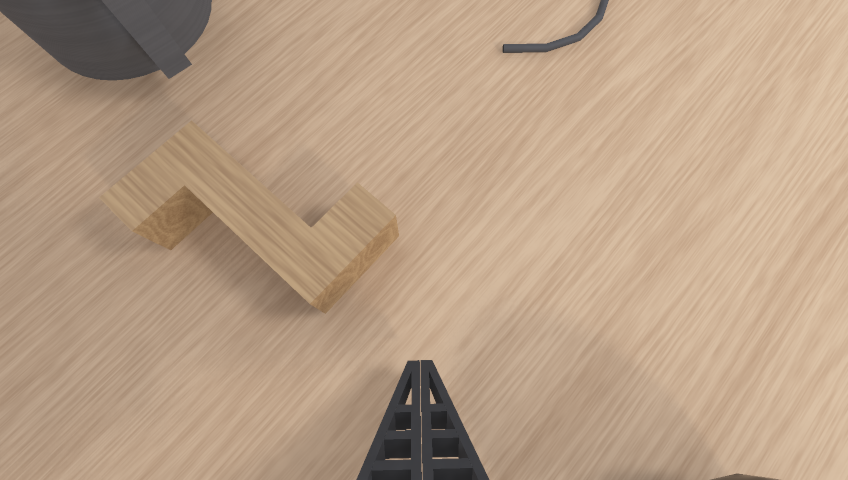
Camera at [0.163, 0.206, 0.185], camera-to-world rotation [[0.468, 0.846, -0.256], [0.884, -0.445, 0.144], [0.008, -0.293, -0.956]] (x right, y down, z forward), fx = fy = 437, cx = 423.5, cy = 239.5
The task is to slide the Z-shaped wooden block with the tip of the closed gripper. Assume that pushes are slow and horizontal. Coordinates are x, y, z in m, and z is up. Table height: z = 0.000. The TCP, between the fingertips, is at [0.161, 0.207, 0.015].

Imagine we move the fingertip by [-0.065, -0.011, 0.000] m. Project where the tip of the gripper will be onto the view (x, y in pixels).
[322, 232]

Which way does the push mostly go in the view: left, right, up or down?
up

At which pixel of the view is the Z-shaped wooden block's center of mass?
[259, 218]

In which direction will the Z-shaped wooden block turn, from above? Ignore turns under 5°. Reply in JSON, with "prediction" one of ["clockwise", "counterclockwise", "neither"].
{"prediction": "counterclockwise"}

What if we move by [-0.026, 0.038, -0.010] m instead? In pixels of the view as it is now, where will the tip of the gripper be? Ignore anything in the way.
[470, 266]

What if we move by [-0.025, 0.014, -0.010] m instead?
[423, 295]

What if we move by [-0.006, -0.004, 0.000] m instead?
[403, 358]
